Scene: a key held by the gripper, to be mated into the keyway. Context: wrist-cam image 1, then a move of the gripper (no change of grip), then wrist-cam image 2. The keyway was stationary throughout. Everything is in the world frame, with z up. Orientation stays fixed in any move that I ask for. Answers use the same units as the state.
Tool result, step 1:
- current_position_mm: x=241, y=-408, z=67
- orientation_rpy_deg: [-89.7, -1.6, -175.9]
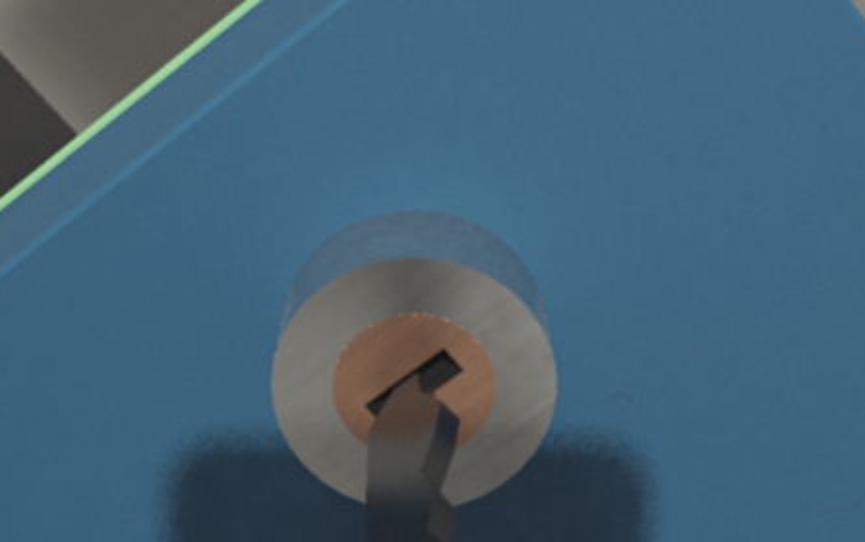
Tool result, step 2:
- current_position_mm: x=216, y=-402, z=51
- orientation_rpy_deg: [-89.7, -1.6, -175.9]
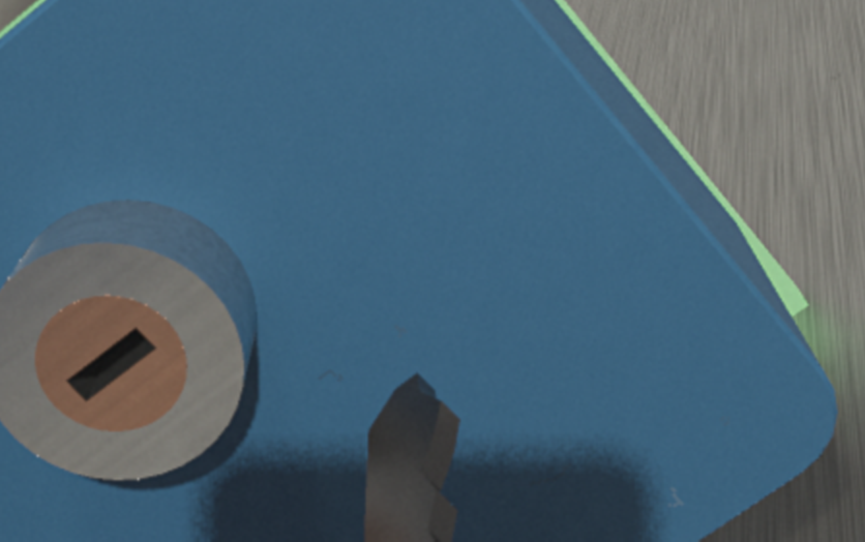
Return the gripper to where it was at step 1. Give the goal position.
x=241, y=-408, z=67

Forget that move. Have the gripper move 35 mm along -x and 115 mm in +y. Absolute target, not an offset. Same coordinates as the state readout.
x=181, y=-287, z=51
